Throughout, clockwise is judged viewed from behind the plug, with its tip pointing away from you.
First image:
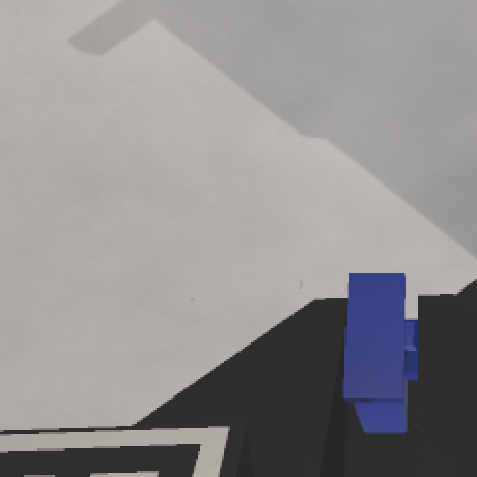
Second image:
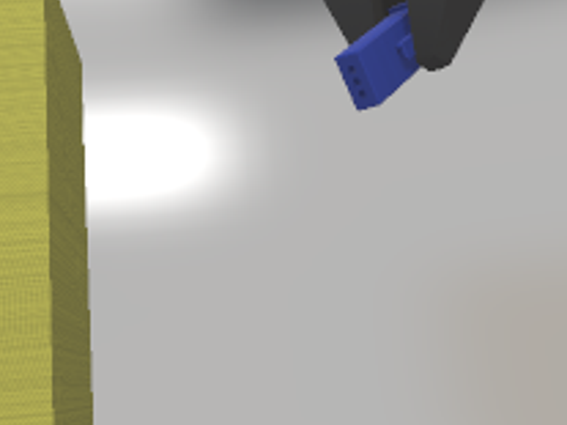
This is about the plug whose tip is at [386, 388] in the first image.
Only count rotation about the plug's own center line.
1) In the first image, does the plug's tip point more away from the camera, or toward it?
Away
